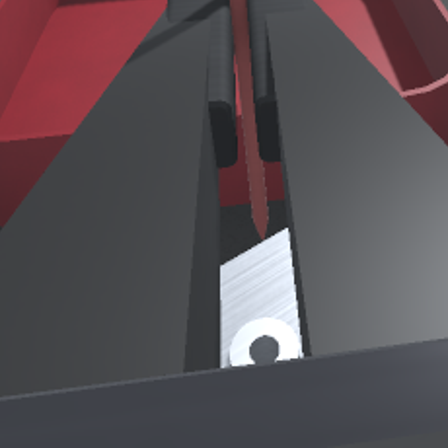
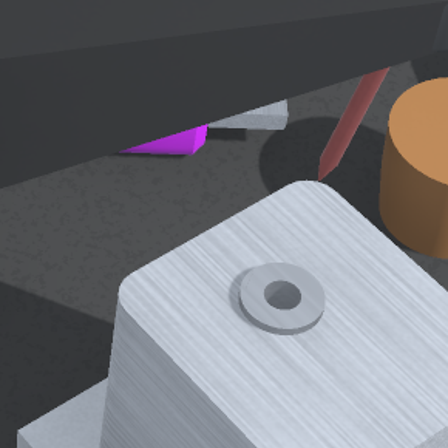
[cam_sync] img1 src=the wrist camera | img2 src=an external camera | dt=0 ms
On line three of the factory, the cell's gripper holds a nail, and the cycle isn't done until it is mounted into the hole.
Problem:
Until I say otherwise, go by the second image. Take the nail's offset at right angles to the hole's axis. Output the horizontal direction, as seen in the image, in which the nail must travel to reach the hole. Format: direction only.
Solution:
left
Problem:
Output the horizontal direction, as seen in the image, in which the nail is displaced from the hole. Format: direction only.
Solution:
right
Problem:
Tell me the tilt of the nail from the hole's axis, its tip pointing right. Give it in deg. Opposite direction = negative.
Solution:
-11
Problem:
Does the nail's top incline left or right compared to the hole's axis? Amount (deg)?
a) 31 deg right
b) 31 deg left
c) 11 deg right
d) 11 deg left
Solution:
c
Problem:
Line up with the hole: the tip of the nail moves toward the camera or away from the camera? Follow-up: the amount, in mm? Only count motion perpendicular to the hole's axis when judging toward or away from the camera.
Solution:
away, 1.4 mm
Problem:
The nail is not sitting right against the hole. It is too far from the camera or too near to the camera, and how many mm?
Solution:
Too near to the camera, by 1.4 mm.
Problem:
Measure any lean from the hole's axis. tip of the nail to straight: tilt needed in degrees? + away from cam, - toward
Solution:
+5°
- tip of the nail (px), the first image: (262, 239)
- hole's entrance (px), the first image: (264, 349)
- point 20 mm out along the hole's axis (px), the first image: (255, 272)
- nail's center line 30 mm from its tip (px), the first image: (244, 62)
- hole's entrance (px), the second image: (282, 295)
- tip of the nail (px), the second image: (319, 179)
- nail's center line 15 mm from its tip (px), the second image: (361, 99)
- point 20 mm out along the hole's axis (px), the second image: (304, 203)
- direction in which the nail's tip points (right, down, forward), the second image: [-0.20, 0.64, 0.74]
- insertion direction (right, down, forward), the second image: [0.00, 0.64, 0.77]
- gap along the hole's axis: 26.7 mm
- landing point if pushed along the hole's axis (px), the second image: (288, 304)
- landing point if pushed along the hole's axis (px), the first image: (274, 346)
